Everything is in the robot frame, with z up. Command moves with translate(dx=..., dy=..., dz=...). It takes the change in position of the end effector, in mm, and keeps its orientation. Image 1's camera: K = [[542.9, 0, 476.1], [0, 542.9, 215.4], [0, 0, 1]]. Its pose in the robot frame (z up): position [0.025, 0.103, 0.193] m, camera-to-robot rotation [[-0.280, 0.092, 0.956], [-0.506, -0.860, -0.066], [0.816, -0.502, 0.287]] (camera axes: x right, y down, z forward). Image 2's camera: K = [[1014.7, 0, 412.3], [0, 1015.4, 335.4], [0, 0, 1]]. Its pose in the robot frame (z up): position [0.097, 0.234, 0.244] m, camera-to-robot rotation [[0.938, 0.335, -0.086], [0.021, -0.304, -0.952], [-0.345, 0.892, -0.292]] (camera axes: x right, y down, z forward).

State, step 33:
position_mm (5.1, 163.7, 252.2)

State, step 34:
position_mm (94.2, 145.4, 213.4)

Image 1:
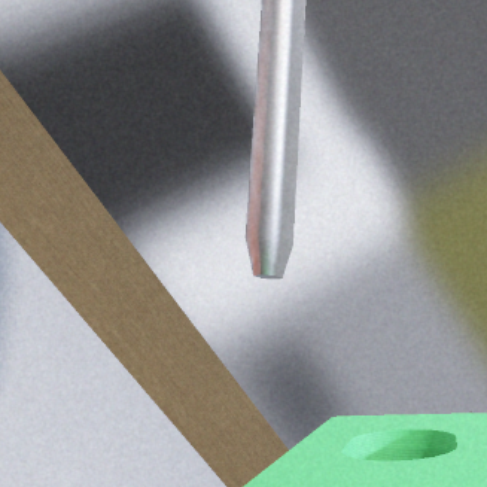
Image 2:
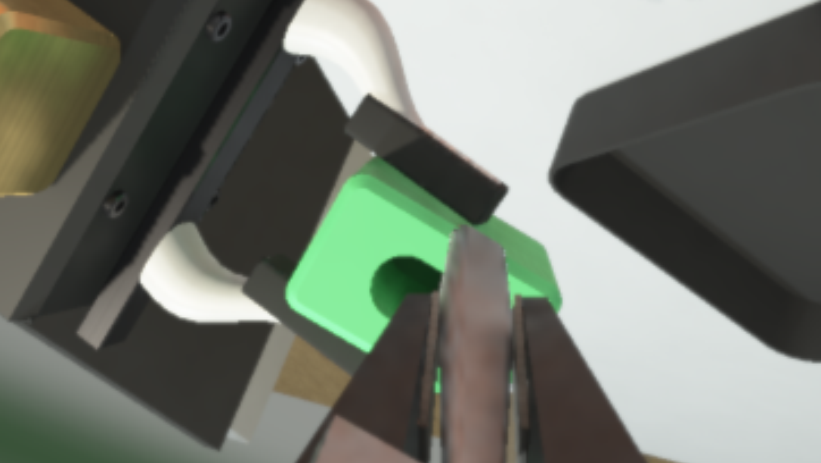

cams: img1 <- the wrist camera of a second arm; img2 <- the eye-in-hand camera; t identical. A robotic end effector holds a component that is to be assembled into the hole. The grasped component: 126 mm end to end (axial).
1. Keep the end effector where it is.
translate(dx=0.0, dy=0.0, dz=0.0)

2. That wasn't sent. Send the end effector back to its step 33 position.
translate(dx=-89.1, dy=18.3, dz=38.8)
